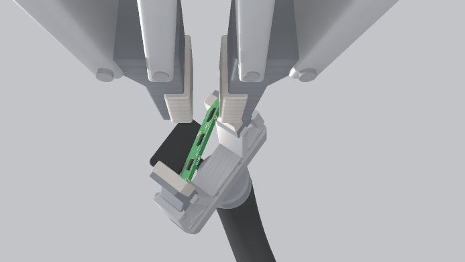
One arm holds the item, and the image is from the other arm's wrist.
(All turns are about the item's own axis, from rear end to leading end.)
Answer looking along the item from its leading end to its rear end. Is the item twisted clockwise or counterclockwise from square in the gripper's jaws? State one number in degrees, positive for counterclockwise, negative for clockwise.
+14
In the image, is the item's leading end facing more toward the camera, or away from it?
Toward
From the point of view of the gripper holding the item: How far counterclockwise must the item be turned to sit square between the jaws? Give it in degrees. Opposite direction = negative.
+14
